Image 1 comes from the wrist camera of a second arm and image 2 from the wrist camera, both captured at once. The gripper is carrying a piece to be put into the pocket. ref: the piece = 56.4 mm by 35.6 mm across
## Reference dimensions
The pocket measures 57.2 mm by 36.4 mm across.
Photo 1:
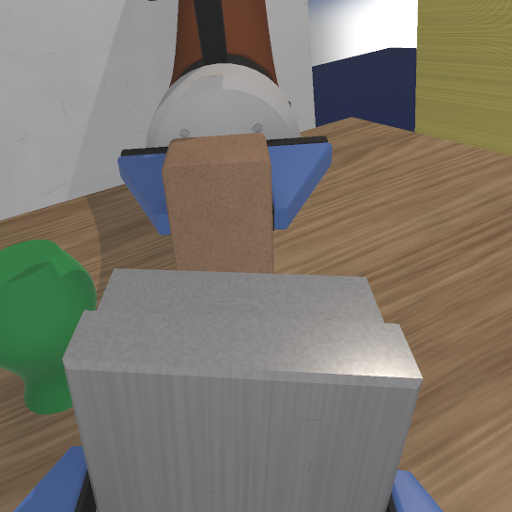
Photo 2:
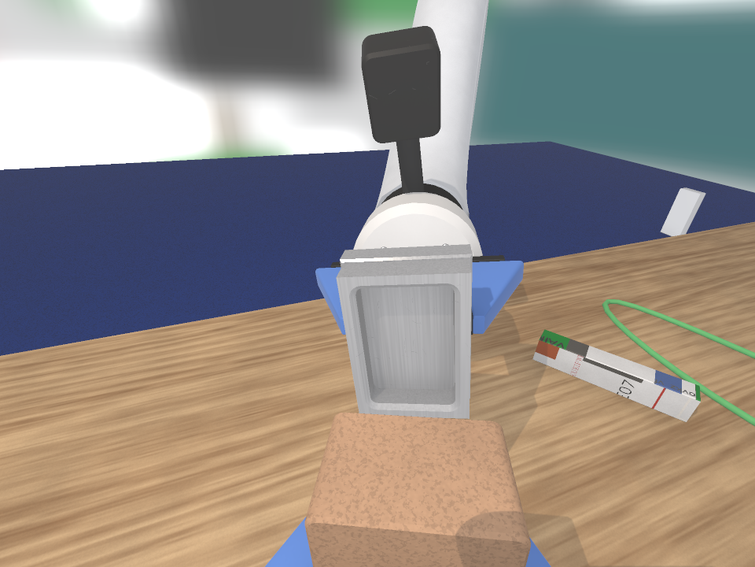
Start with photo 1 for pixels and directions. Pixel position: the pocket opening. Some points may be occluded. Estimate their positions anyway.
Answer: [235, 394]
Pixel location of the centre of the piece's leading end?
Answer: [221, 235]
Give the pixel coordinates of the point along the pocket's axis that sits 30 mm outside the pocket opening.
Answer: [236, 301]
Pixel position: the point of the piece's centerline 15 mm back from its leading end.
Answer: [221, 212]
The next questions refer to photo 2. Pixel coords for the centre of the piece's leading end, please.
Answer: [414, 499]
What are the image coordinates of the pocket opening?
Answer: [408, 353]
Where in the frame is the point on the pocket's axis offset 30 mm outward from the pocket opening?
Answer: [402, 412]
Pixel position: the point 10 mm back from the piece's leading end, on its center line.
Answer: [413, 544]
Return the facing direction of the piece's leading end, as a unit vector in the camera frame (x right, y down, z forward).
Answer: [0.11, -0.44, 0.89]
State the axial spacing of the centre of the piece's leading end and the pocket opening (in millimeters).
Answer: 60
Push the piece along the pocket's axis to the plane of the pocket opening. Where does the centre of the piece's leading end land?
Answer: [421, 349]
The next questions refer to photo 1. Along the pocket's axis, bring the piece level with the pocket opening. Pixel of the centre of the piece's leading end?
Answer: [211, 386]
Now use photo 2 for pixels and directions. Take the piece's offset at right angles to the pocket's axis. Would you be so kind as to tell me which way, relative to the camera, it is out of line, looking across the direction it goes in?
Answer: Toward the camera
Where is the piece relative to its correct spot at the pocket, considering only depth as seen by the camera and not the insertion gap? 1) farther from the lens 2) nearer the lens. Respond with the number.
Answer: 2
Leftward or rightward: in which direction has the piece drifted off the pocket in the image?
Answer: Rightward
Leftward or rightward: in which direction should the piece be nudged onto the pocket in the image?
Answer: Leftward
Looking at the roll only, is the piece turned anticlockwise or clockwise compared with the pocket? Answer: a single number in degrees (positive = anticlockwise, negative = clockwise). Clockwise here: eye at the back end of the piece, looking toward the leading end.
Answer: -4
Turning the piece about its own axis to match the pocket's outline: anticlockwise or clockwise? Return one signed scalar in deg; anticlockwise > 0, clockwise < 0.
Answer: 4
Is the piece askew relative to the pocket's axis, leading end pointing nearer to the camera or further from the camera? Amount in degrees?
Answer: 1° further
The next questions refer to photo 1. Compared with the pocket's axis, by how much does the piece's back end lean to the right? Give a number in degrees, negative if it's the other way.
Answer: -2
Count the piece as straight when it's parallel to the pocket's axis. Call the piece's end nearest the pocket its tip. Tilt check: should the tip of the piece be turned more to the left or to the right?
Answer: left
